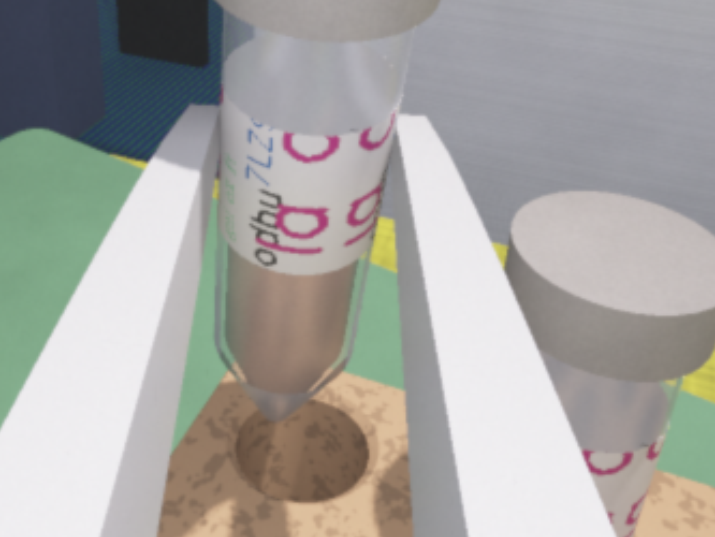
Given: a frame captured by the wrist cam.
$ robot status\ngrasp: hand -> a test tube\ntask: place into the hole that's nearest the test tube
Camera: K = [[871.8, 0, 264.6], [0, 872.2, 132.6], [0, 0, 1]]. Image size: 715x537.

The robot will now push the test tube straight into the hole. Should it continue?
No. Swing the test tube's rear end 3 degrees to the left and 11 degrees further from the camera, pivoting on its bottom. Shift the test tube 0.0062 m to the right and 0.0062 m nearer to the camera. Then guide it straight in.
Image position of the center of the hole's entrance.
(302, 440)
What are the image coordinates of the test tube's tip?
(276, 407)
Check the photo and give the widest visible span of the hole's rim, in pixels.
134
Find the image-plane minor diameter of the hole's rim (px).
103
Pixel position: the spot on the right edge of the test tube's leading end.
(292, 409)
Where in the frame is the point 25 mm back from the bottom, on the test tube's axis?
(283, 336)
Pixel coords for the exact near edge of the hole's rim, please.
(300, 496)
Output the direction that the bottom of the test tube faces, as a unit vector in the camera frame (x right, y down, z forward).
[-0.06, 0.78, 0.63]
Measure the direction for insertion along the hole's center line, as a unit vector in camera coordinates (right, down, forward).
[-0.02, 0.89, 0.46]
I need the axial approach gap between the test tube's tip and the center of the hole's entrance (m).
0.0030
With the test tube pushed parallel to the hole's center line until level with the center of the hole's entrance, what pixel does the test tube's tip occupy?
(275, 417)
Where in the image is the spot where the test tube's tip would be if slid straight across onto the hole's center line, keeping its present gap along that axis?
(303, 430)
